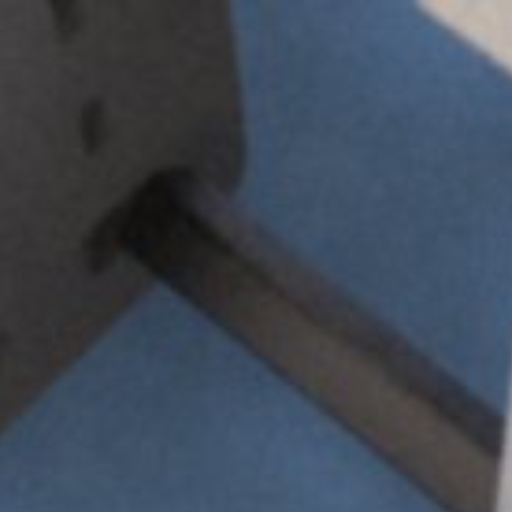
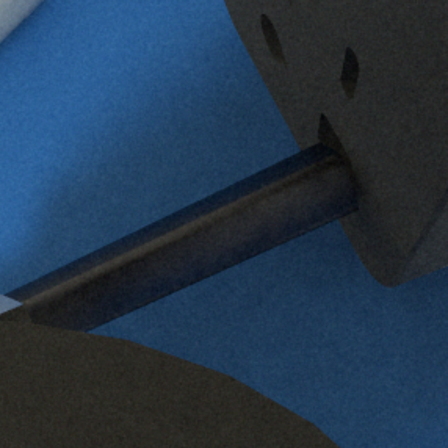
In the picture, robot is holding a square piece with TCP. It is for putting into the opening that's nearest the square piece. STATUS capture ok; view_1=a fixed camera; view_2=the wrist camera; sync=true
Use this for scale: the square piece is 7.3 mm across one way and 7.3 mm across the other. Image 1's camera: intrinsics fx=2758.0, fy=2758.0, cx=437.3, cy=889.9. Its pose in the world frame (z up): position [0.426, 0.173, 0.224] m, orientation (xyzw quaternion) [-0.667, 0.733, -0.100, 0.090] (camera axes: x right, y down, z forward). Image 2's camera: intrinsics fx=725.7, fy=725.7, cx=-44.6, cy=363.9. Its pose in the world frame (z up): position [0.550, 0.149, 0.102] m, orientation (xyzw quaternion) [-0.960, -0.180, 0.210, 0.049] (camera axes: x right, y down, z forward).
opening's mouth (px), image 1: (117, 231)
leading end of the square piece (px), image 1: (153, 205)
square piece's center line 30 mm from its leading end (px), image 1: (421, 420)
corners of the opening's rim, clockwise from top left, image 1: (79, 239), (144, 177), (153, 223), (91, 283)
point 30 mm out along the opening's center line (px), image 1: (380, 451)
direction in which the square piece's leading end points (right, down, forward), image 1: [-0.75, -0.63, 0.18]
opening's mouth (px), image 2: (334, 151)
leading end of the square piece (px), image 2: (338, 175)
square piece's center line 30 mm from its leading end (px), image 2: (90, 291)
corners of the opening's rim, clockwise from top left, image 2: (321, 107), (353, 165), (346, 192), (316, 139)
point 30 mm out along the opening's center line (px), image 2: (90, 264)
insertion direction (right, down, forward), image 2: [0.87, -0.39, -0.30]
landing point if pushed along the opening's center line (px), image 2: (348, 171)
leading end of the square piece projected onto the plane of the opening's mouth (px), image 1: (143, 197)
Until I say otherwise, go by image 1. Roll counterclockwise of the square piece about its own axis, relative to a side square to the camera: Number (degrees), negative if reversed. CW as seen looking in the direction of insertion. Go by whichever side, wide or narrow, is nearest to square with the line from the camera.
28
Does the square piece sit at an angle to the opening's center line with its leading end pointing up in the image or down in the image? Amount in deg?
down, 1 deg
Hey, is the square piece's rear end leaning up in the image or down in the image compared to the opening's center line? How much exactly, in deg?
up, 1 deg
